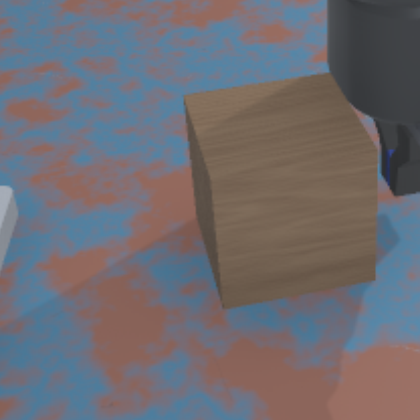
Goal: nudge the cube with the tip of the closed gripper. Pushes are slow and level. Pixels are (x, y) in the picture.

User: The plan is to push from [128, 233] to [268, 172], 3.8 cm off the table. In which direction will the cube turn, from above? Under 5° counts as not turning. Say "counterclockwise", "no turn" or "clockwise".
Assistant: no turn
